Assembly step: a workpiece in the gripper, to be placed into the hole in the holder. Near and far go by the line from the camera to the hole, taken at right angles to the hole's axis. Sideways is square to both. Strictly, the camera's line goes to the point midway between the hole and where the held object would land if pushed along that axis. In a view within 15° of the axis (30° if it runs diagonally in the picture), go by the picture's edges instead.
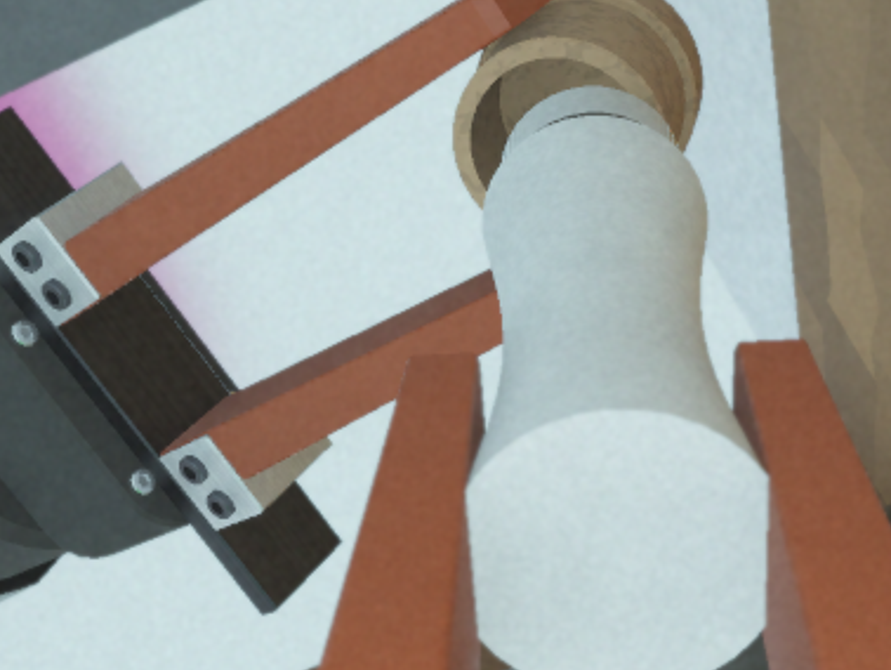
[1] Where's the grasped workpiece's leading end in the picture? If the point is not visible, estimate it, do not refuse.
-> (591, 172)
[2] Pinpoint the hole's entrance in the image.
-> (558, 147)
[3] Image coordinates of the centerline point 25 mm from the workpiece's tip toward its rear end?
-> (597, 250)
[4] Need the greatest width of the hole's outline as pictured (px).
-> 183
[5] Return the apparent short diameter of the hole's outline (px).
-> 170
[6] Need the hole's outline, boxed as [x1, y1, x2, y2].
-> [470, 57, 649, 232]
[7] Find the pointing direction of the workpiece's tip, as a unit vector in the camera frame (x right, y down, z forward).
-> [0.00, -0.48, 0.88]
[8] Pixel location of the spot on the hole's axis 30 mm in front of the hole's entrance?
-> (509, 239)
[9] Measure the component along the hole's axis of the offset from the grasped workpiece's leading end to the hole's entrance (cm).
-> 0.22
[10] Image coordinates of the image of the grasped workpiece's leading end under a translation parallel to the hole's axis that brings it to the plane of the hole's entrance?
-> (594, 166)
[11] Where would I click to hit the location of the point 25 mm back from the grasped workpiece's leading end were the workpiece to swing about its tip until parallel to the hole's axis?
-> (554, 251)
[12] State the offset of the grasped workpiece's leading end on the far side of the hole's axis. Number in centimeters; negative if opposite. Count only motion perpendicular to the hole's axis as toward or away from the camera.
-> 0.01
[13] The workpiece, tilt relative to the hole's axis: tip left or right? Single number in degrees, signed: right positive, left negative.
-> -9
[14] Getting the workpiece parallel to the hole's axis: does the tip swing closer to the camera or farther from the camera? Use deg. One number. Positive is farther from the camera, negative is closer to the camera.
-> -5
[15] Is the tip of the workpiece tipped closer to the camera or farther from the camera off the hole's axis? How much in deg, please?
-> 5° farther
